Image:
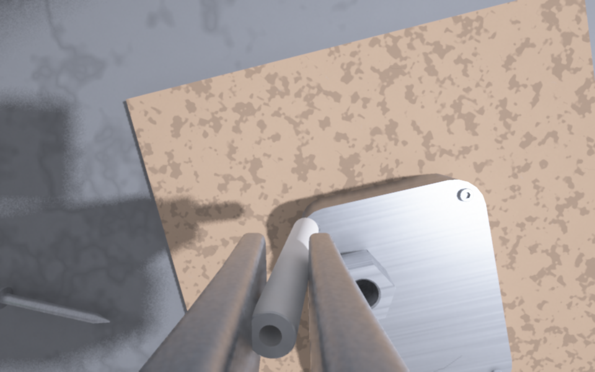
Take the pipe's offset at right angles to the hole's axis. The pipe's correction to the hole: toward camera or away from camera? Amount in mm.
Away from camera, 23.4 mm.

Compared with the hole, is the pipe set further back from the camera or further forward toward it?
Further forward

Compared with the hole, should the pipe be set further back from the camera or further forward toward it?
Further back

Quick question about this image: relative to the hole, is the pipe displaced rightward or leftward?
It's displaced leftward.

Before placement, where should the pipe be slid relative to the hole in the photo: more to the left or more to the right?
It should be slid more to the right.

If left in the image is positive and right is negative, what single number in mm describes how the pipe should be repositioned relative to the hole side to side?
-12.2 mm

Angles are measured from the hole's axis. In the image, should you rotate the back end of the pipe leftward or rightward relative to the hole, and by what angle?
Rightward, 5°

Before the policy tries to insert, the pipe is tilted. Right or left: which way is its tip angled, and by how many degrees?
Right, 5 degrees

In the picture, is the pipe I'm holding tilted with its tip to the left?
No
